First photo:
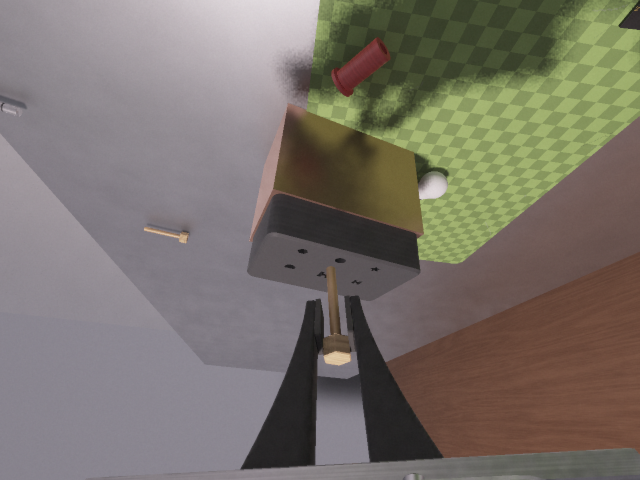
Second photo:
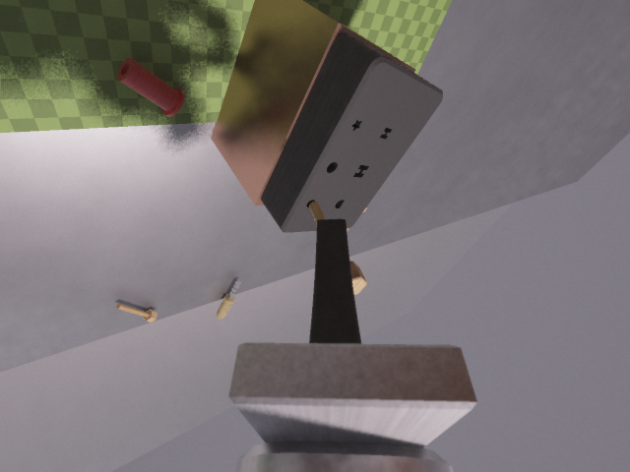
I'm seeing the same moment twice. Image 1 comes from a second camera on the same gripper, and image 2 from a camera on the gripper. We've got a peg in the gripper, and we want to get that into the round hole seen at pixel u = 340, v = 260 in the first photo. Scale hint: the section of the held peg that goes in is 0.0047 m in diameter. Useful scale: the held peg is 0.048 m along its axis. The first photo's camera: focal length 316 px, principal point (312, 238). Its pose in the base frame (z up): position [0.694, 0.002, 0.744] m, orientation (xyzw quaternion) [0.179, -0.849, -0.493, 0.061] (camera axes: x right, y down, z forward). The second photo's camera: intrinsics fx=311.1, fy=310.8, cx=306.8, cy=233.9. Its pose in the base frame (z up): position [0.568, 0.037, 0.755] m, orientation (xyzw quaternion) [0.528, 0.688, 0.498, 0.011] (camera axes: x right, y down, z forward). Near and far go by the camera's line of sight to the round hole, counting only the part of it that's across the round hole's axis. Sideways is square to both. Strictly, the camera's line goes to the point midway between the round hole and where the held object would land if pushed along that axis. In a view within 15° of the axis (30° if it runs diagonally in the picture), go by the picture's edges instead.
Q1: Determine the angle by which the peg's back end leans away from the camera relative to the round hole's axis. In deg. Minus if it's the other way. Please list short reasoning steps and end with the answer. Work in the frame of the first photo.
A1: If it were straight, the peg would be seen about 65° from end-on
It's seen about 50° from end-on
Its back end leans 65 - 50 = 15° closer to the camera, so its tip points farther from the camera
=> -15
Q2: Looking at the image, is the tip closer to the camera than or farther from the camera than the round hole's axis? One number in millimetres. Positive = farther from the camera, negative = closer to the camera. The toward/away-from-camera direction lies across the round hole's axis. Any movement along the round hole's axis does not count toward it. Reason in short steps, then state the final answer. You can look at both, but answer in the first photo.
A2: The first photo: tip at (330, 269), round hole at (340, 260)
The second photo: tip at (313, 205), round hole at (332, 167)
Let g be the gap along the axis, d the offset away from the first photo's camera, and s the offset to the right in the first photo
s ≈ -5.1 mm
In the first photo it looks 4.5 mm out along the axis: 0.89 g + 0.45 d + 0.01 s = 4.5
In the second photo it looks -18.0 mm across the axis (right is positive): 0.76 d + 0.65 s = -18.0
Solving: g = 14.9 mm, d = -19.3 mm
=> -19.3
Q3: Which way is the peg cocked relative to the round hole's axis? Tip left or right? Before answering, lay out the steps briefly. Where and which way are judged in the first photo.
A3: Tip at (330, 269)
30 mm back along its center line: (334, 320)
If it were straight, that would be at (327, 327)
The difference has a component of 6.6 px right
At about 2.2 px/mm, that's 6.6 / 2.2 = 3.0 mm
Its back end leans asin(3.0 / 30) = 6° that way, so its tip points left
=> Left
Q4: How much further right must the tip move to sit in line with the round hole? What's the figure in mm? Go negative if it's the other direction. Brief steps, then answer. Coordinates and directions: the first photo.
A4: Tip at (330, 269), round hole at (340, 260)
Gap along the axis ≈ 14.8 mm
Pushed straight in, it lands at (331, 244)
Its miss has a component of 9.0 px left
Scale that way ≈ 1.78 px/mm
Offset = 9.0 / 1.78 = 5.1 mm
=> 5.1
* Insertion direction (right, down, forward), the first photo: [0.07, -0.86, 0.51]
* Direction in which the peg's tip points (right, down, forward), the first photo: [-0.02, -0.70, 0.72]
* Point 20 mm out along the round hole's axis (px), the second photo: (355, 192)
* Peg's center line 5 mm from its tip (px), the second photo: (317, 212)
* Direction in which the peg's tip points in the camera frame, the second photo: [-0.28, -0.69, 0.66]
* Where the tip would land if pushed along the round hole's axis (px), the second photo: (298, 186)
